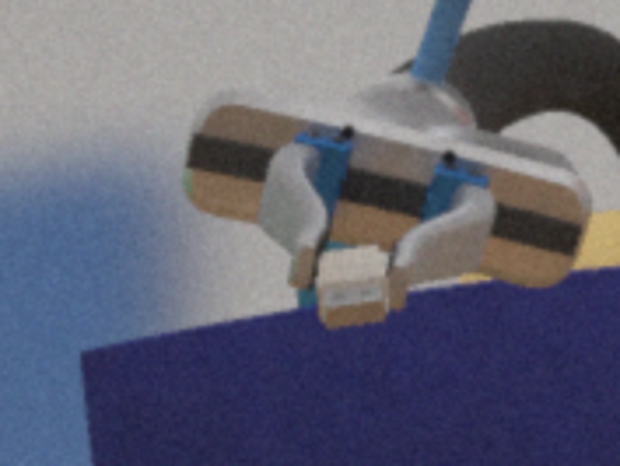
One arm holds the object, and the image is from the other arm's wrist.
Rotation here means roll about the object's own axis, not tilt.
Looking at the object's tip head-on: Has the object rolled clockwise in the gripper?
No
